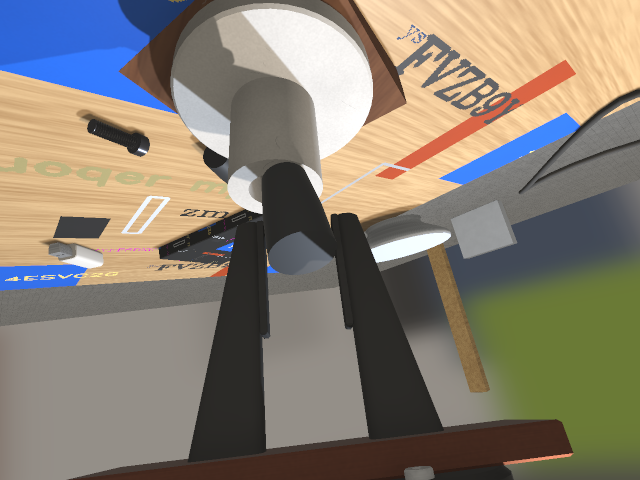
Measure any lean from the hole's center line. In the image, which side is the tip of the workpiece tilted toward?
Left
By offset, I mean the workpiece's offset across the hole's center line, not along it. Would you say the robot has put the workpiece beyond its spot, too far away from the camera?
No
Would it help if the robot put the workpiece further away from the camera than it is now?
Yes
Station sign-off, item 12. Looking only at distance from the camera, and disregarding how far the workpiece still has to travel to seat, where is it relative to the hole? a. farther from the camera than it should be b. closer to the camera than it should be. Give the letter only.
b
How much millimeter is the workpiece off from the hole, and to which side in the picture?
2.7 mm to the right
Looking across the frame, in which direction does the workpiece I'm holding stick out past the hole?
To the right.
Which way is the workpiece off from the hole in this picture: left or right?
right
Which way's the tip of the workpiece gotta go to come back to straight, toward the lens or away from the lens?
Toward
